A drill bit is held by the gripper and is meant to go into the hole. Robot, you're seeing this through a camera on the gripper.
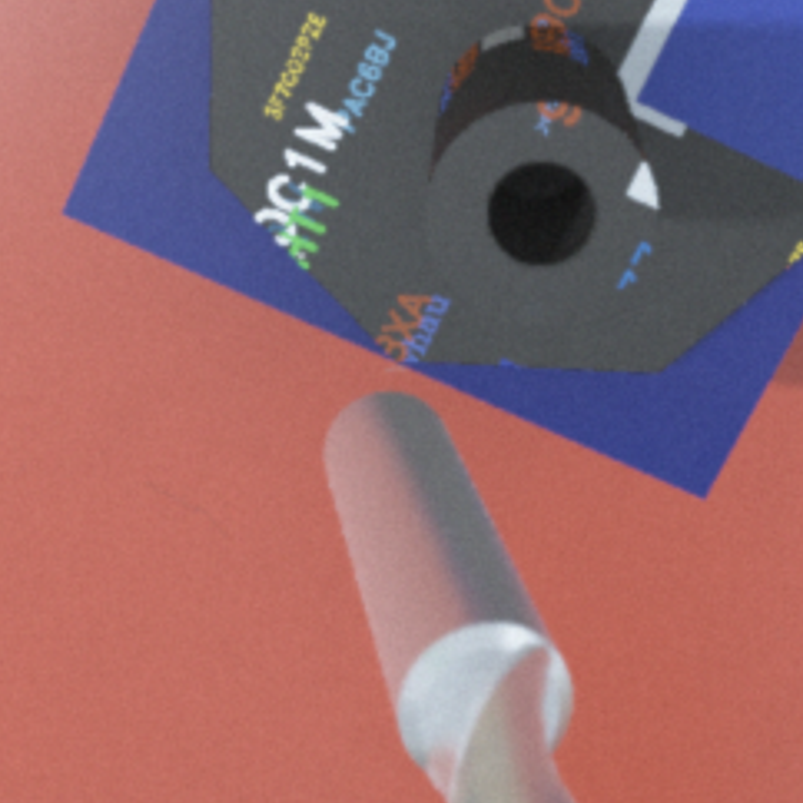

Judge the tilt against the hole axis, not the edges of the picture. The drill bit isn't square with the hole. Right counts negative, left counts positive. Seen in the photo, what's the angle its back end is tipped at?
-10°
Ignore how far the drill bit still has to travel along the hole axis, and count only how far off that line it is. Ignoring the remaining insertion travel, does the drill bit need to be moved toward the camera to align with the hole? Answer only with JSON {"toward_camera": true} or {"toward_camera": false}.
{"toward_camera": true}
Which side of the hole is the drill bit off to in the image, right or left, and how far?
Left, 14.9 mm
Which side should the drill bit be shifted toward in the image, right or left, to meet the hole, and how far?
Right, 14.9 mm
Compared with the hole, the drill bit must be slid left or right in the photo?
Right
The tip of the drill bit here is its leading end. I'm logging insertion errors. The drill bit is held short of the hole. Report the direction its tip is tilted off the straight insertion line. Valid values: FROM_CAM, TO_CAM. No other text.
FROM_CAM
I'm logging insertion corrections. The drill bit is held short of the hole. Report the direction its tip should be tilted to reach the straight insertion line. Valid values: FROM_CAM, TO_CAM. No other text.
TO_CAM
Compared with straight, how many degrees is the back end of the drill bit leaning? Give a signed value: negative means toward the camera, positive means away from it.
-5°
